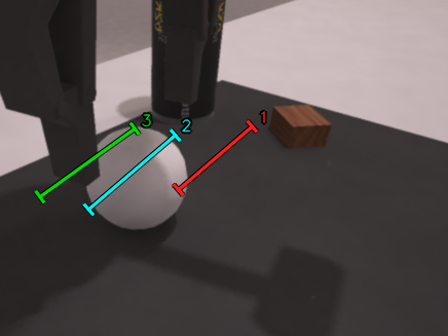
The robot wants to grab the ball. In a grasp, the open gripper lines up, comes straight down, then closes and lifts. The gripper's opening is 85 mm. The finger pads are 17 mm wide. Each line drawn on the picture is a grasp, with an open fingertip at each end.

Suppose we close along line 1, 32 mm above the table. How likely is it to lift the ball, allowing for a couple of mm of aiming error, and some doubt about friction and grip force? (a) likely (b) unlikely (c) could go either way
b
